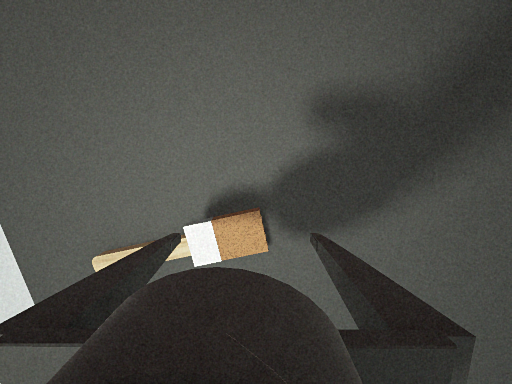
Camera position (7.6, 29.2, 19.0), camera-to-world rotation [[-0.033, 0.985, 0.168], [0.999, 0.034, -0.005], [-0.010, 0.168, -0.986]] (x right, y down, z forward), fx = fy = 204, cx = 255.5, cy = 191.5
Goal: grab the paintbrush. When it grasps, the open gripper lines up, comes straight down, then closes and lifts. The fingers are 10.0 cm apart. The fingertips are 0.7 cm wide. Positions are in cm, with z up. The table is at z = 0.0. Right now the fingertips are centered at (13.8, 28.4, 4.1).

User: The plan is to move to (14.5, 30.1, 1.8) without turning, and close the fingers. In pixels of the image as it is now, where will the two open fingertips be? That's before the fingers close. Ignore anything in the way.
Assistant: (209, 235) and (321, 235)

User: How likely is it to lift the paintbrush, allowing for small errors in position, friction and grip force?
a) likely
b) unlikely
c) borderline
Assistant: b

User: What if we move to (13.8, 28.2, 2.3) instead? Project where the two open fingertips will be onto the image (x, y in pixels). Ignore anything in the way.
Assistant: (186, 229) and (302, 229)

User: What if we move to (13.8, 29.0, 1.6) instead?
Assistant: (197, 226) and (310, 226)

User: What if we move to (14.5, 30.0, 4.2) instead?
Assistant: (200, 247) and (330, 247)
